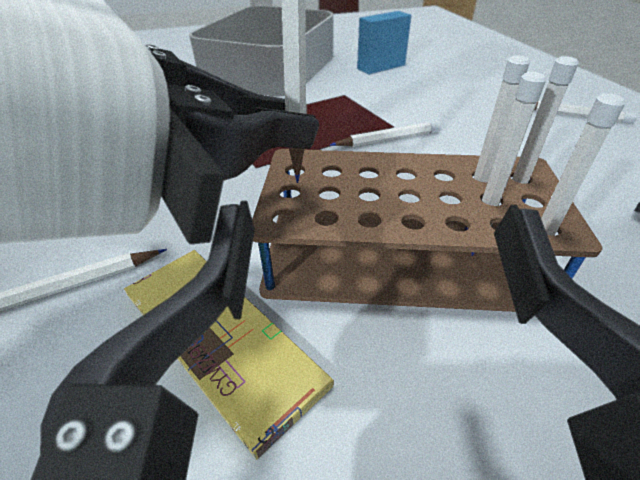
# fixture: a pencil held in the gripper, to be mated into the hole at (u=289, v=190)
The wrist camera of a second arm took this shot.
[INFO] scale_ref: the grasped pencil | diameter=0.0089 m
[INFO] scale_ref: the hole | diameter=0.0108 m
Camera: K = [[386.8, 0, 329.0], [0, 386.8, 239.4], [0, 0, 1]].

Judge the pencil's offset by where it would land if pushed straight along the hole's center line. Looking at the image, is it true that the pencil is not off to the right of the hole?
No
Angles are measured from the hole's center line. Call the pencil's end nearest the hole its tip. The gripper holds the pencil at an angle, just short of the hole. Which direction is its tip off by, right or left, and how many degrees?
Left, 3 degrees
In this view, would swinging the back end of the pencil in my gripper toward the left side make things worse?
No
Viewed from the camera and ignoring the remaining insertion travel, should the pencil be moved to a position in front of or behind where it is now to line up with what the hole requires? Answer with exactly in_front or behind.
behind
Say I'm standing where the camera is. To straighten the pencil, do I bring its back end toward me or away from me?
Toward
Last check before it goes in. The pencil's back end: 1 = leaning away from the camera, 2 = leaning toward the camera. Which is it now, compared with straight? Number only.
1
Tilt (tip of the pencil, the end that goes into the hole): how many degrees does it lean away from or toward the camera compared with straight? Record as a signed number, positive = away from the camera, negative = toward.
-10°
